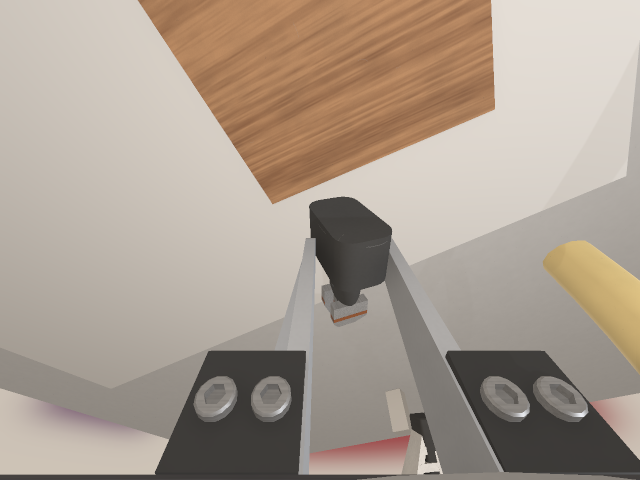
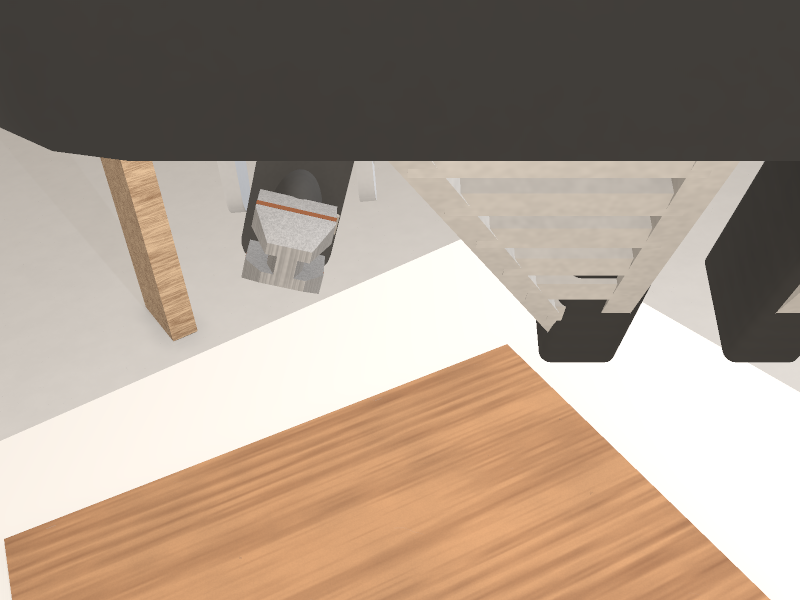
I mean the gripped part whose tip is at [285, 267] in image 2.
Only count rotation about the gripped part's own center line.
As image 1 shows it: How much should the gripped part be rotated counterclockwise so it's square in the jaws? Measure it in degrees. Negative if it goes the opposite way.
-19.7
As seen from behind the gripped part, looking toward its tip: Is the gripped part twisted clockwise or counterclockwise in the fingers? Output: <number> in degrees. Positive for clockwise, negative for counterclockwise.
-19.7
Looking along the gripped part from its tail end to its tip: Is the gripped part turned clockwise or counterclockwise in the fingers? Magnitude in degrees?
19.7 deg counterclockwise
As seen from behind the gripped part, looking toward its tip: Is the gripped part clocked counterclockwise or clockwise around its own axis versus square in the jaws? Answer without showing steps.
Counterclockwise
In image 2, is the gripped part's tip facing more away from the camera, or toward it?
Toward
